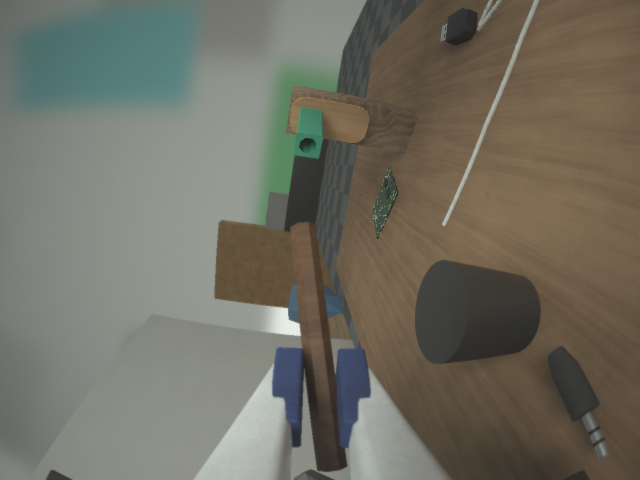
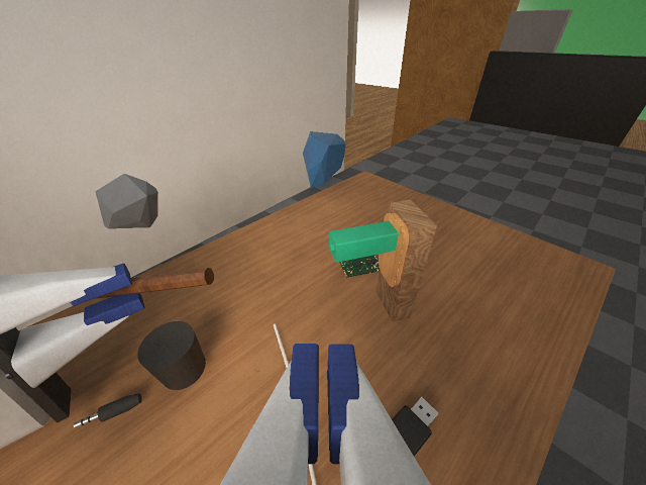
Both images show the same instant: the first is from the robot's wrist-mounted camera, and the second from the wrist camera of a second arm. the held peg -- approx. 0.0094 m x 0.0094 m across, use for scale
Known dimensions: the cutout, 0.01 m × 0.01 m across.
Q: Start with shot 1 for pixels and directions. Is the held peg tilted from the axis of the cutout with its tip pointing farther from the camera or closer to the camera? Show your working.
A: If it were straight, the held peg would be seen about 43° from end-on
It's seen about 61° from end-on
Its tail end leans 61 - 43 = 18° farther from the camera, so its tip points closer to the camera
So: closer
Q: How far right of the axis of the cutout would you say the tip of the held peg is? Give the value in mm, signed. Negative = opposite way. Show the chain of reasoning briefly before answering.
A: Tip at (303, 228), cutout at (308, 145)
Gap along the axis ≈ 75.7 mm
Pushed straight in, it lands at (309, 138)
Its miss has a component of 0.8 px right
Scale that way ≈ 1.74 px/mm
Offset = 0.8 / 1.74 = 0.5 mm
So: 0.5
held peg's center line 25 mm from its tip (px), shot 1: (310, 292)
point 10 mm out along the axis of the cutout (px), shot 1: (307, 154)
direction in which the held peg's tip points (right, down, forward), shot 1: [-0.12, -0.89, 0.44]
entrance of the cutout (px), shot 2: (332, 247)
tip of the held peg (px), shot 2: (209, 276)
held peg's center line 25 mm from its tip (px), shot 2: (170, 281)
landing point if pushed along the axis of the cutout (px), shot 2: (334, 251)
